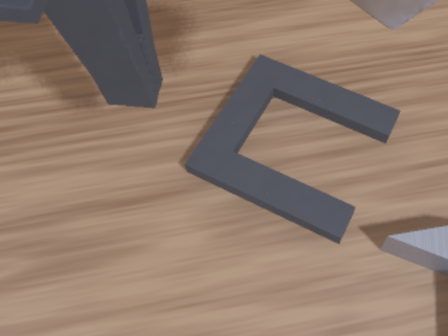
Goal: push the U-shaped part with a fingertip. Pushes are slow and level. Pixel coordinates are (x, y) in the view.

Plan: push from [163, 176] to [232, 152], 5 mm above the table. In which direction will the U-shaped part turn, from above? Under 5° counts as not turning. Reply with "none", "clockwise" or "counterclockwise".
none
